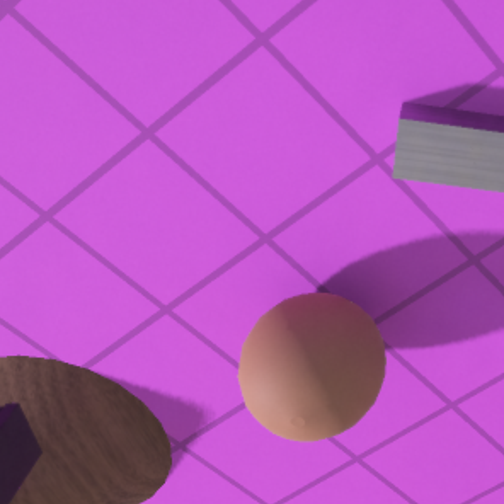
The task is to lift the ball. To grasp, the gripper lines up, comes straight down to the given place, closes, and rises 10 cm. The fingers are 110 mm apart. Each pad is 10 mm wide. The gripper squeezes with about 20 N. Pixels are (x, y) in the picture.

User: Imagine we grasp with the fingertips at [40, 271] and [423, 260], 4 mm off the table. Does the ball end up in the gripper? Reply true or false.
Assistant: false
